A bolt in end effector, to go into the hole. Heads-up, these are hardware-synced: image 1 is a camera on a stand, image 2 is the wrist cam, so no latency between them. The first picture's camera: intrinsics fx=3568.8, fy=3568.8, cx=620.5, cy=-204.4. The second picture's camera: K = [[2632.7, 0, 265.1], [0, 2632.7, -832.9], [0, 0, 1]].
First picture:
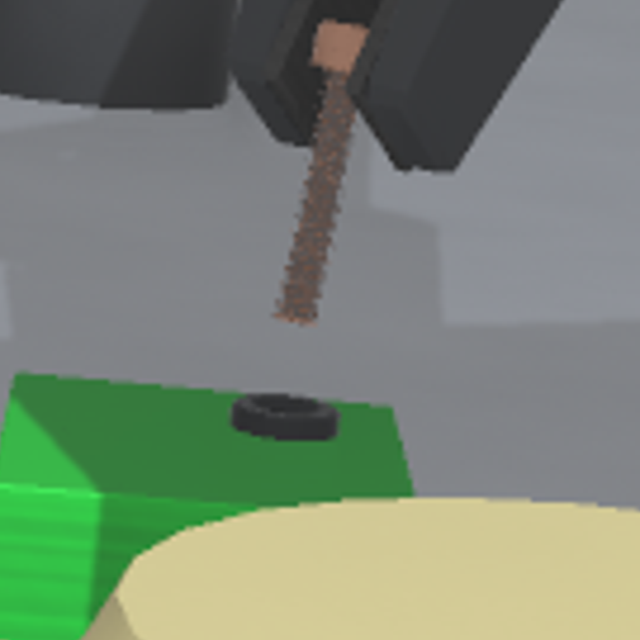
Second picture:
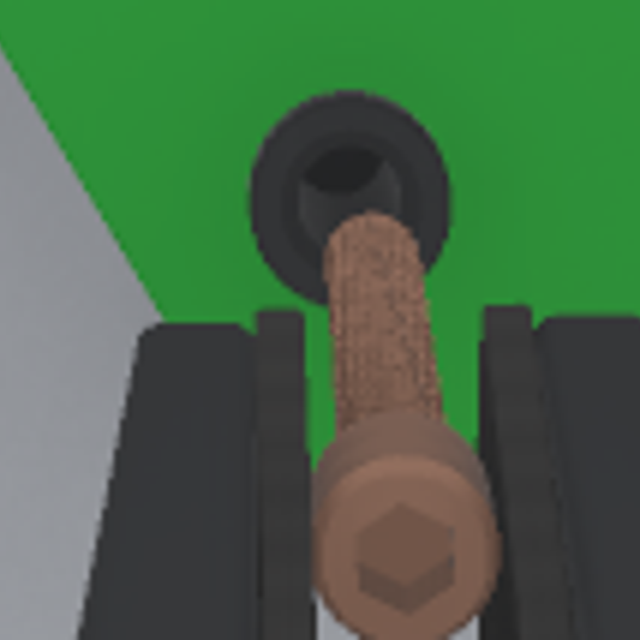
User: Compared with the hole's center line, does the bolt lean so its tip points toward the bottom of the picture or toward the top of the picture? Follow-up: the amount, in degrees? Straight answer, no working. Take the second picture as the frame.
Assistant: Up, 9°
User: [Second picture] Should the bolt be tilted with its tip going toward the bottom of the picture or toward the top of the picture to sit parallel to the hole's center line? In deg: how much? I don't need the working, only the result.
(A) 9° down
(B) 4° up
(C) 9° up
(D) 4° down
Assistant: A
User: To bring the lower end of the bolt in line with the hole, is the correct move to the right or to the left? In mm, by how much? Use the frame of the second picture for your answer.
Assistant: Left, 0.8 mm
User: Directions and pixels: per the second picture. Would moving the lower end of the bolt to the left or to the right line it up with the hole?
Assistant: Left
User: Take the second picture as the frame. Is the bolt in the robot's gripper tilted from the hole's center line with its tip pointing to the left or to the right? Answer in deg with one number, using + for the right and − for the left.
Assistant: 0
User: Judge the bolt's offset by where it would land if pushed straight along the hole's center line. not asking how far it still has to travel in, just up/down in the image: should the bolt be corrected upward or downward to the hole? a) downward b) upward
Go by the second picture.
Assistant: b
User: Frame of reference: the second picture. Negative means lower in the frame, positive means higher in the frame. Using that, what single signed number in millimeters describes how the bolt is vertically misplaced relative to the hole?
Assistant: -1.1 mm
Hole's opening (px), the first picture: (286, 405)
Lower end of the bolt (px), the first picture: (295, 321)
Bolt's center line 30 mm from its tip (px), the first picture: (353, 38)
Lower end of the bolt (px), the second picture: (372, 258)
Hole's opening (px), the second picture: (350, 204)
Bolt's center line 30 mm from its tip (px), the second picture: (403, 544)
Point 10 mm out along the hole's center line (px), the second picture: (358, 242)
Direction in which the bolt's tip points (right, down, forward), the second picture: [0.00, 0.03, 1.00]
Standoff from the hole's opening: 8.5 mm
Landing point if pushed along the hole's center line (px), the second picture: (364, 225)
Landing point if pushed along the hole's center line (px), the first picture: (285, 402)
